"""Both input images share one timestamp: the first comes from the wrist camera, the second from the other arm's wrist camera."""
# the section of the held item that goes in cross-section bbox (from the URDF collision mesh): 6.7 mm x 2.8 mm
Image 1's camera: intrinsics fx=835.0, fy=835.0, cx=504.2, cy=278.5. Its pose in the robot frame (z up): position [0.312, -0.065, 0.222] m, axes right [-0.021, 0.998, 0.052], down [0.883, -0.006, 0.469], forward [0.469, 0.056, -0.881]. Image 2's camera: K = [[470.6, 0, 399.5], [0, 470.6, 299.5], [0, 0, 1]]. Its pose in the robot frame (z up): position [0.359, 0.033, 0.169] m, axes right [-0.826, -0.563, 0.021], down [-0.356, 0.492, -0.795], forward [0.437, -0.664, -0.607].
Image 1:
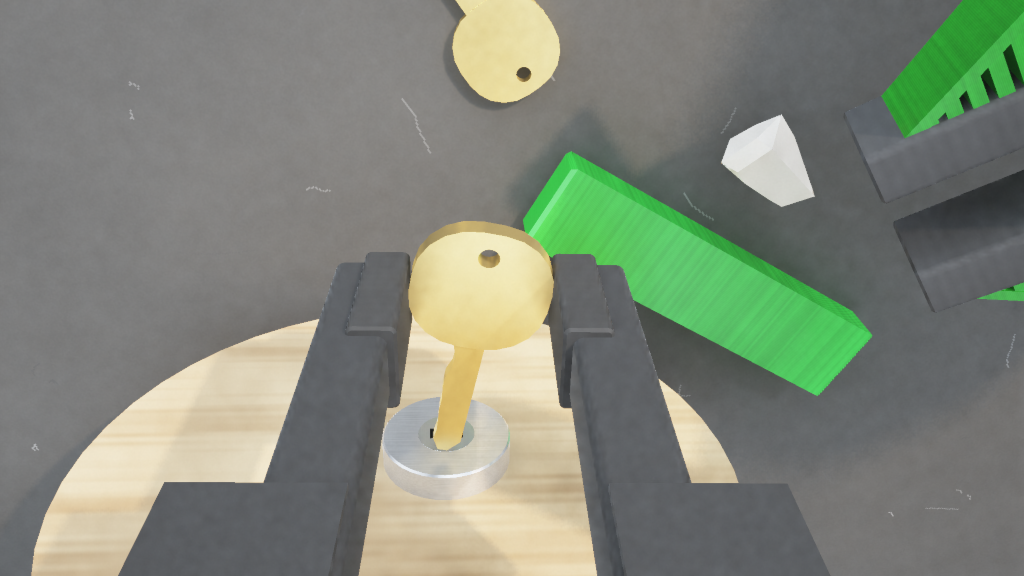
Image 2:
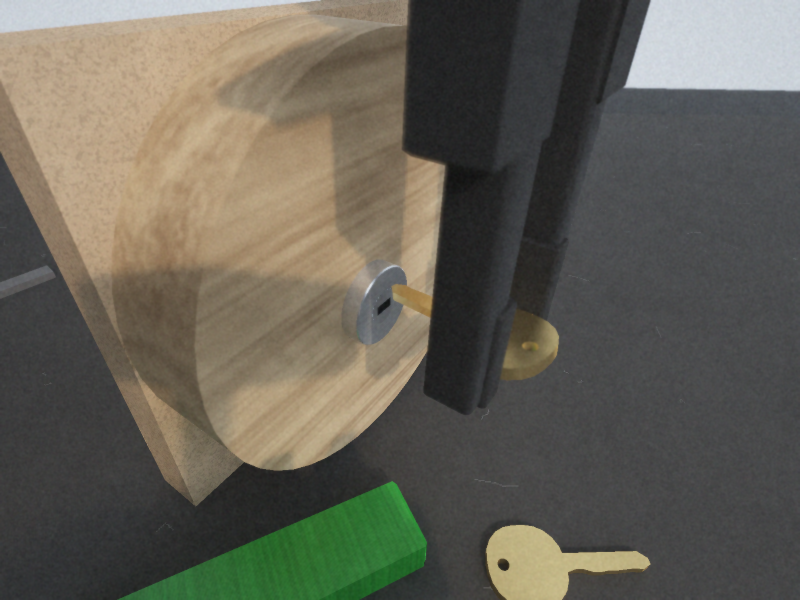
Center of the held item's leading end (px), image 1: (442, 444)
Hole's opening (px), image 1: (446, 433)
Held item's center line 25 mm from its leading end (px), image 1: (463, 357)
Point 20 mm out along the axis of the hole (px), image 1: (445, 359)
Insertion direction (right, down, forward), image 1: [-0.02, 0.88, 0.47]
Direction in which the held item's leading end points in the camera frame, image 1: [-0.21, 0.80, 0.56]
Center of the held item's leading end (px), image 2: (394, 288)
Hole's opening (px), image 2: (384, 306)
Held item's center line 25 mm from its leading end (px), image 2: (454, 316)
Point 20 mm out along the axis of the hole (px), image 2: (435, 329)
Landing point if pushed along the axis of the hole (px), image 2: (385, 285)
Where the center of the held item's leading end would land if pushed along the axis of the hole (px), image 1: (442, 457)

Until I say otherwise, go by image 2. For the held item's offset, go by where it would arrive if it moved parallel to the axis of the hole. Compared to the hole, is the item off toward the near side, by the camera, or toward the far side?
Toward the near side, 5.1 mm.

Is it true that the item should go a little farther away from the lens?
Yes

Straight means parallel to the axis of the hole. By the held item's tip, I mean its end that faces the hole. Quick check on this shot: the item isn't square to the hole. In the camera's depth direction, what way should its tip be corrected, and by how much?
Toward the camera, 13°

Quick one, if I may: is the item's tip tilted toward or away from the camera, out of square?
Away

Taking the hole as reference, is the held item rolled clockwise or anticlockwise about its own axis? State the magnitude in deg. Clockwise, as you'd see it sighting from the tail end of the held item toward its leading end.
2° clockwise

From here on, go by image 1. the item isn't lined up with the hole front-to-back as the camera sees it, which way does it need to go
back, away from the camera

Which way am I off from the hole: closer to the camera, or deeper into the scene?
Closer to the camera.

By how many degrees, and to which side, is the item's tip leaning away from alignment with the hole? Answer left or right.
10 degrees, left

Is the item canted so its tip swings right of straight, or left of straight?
Left

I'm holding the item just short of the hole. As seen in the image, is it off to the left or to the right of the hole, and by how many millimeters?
To the left, 0.9 mm

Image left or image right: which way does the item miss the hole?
Image left
